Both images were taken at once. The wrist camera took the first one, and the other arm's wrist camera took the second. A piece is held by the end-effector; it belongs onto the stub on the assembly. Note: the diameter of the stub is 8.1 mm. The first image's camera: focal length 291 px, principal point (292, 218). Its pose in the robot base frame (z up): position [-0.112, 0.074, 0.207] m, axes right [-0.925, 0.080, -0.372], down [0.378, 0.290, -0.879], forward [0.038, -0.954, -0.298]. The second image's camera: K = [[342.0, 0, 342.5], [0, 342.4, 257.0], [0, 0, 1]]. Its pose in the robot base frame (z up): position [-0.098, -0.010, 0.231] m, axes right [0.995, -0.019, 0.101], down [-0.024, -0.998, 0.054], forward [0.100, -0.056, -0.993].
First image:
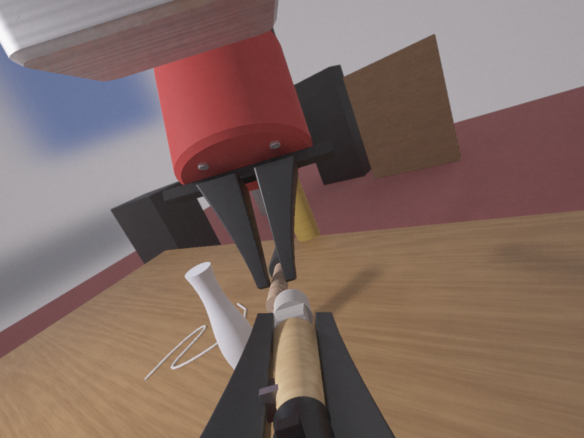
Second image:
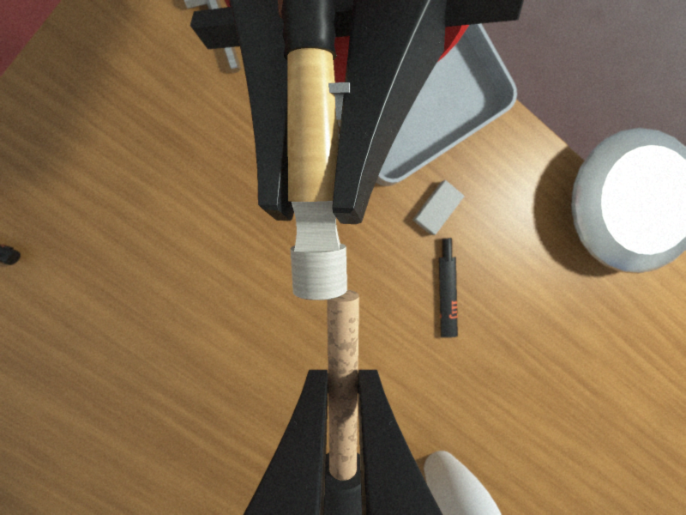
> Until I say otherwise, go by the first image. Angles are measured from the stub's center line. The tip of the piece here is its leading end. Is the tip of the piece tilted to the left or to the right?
The tip is tilted to the left.

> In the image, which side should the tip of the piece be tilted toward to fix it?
Right

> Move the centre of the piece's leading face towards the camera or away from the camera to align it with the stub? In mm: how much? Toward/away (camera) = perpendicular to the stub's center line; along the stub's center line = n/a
0.8 mm away

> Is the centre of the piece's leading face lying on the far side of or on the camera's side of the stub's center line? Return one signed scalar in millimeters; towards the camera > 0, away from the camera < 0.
0.8

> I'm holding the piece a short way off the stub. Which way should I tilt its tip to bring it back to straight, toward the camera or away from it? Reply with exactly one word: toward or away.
away

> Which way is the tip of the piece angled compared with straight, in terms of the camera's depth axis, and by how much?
Toward the camera, 3°

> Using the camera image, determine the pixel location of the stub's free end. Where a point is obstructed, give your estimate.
(276, 306)

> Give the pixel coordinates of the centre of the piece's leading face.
(291, 305)

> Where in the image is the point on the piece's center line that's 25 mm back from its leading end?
(294, 341)

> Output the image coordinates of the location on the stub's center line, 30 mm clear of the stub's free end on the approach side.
(270, 346)

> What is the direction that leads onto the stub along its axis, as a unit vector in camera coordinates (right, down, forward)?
[0.00, -0.08, 1.00]

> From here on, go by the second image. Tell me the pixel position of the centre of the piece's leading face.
(320, 291)

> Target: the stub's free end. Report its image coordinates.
(342, 295)

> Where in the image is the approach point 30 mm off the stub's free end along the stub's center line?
(342, 173)

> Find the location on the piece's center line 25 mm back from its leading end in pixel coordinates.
(315, 191)

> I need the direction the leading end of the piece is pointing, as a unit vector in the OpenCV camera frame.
[0.03, 0.97, 0.22]

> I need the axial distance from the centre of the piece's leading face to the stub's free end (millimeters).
0.6

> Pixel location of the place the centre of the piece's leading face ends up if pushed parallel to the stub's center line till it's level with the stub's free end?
(320, 293)

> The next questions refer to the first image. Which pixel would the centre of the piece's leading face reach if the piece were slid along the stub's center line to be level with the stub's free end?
(291, 305)

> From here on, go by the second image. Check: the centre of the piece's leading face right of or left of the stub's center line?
Left

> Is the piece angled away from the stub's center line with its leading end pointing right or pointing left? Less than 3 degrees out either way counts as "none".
none
